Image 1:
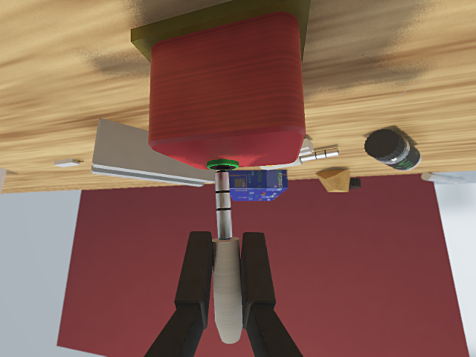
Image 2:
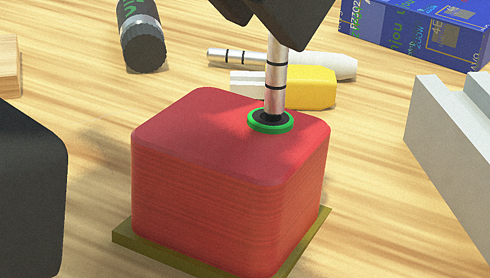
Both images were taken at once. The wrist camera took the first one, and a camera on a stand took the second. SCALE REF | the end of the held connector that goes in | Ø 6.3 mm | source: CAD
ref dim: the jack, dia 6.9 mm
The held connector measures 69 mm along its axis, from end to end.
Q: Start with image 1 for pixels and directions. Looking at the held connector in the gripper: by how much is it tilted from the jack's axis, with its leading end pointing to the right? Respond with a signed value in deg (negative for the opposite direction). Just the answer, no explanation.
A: -2.5
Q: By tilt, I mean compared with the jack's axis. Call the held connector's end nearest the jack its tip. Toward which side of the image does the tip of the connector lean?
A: Left
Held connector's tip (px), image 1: (221, 171)
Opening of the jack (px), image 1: (222, 167)
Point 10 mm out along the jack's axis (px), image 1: (223, 189)
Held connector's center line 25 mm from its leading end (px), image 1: (224, 227)
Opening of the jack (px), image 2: (270, 116)
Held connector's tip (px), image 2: (273, 112)
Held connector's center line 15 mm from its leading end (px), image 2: (276, 67)
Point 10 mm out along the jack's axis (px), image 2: (273, 87)
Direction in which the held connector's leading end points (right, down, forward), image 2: [-0.04, 0.89, 0.46]
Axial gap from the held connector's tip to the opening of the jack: 0.0015 m
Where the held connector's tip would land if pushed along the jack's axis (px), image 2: (273, 117)
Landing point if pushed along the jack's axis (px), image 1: (221, 167)
